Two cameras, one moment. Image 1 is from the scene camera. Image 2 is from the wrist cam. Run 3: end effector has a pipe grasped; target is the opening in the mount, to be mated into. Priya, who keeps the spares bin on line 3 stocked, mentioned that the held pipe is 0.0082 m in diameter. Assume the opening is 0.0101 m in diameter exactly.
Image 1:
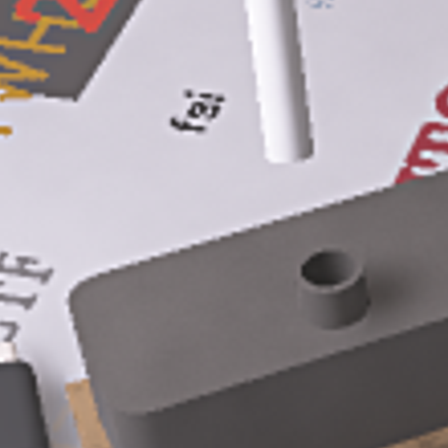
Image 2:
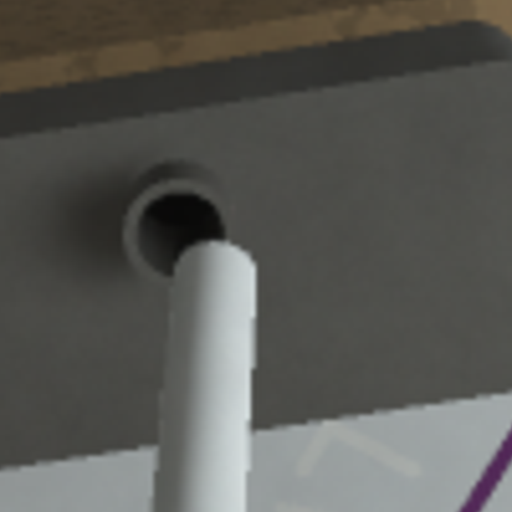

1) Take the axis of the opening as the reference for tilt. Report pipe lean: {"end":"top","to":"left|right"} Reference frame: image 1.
{"end":"top","to":"right"}
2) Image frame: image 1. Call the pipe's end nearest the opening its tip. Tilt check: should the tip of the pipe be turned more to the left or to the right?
right
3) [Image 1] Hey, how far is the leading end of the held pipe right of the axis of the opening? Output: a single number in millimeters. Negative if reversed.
-3.1
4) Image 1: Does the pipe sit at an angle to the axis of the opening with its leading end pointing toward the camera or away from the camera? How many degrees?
20 deg toward
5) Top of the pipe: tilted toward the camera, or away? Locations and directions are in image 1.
Away
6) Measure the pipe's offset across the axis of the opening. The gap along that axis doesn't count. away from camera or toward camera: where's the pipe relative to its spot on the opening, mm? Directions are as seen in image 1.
toward camera, 4.1 mm
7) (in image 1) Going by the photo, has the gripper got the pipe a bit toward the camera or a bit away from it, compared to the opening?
A bit toward the camera, 4.1 mm.
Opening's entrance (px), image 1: (328, 268)
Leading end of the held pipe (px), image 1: (290, 154)
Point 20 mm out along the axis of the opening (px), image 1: (314, 187)
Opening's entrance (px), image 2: (180, 234)
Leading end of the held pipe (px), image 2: (215, 275)
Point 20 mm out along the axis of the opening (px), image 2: (181, 282)
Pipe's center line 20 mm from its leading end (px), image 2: (206, 401)
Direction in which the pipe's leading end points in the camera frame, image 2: [0.05, -0.63, 0.78]
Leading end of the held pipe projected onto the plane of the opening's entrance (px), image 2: (209, 200)
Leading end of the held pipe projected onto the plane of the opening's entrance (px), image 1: (314, 286)
